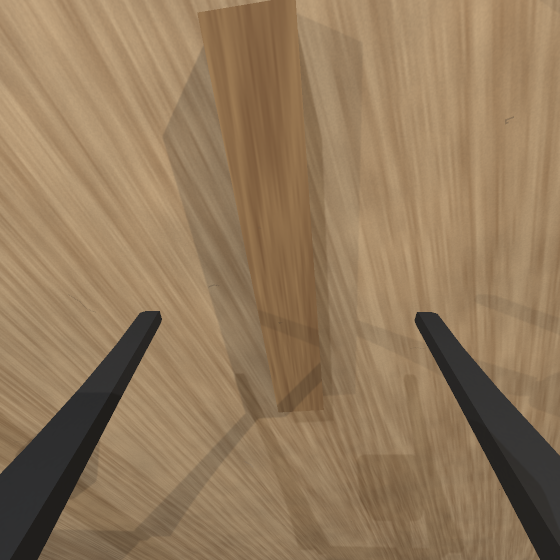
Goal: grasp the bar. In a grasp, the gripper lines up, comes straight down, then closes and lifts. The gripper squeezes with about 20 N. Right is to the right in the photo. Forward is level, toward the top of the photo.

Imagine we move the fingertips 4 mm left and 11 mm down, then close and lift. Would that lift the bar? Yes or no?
No

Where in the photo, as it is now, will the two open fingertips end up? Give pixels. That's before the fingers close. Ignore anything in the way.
[161, 298] and [395, 298]

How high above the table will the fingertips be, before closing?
28 mm

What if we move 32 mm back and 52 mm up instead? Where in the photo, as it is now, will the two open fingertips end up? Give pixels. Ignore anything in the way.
[120, 517] and [454, 523]

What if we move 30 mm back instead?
[175, 368] and [398, 370]
